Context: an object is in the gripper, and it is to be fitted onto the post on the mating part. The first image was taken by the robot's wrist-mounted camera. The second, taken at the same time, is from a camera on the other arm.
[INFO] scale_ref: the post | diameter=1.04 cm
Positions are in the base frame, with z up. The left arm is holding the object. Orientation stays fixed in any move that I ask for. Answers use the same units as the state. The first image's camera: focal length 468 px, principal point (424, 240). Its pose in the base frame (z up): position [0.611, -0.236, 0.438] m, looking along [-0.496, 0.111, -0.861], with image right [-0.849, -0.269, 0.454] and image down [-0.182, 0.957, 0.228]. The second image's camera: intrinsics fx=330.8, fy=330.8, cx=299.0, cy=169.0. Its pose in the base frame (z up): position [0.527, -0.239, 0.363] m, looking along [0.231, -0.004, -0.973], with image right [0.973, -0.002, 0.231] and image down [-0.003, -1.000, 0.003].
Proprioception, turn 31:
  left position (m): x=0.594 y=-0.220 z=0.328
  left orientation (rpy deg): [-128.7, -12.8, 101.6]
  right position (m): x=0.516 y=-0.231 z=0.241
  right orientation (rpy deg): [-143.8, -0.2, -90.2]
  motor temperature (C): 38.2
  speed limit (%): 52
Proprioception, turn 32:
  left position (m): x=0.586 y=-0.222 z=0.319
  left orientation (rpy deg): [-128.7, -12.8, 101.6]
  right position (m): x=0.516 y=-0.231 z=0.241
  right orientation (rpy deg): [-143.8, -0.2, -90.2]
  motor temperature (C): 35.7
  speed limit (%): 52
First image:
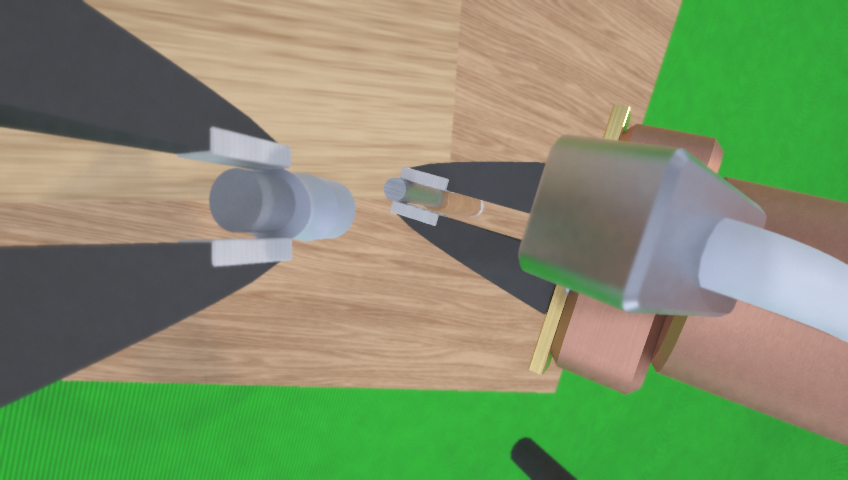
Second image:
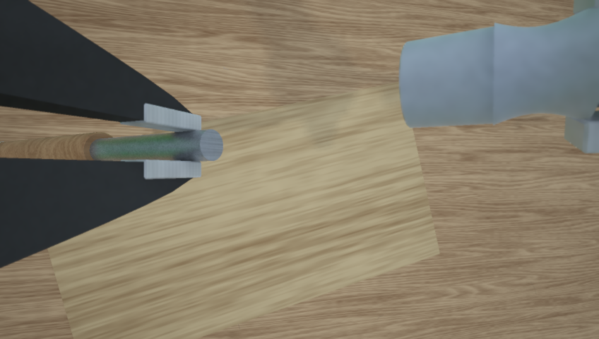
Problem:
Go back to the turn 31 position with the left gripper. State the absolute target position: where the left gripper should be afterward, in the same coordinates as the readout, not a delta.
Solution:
x=0.594 y=-0.220 z=0.328

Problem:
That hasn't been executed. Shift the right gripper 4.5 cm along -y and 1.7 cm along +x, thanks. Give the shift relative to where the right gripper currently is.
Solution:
x=0.017 y=-0.045 z=0.000

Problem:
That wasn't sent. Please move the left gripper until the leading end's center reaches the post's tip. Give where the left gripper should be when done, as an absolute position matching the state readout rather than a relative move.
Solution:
x=0.544 y=-0.232 z=0.270
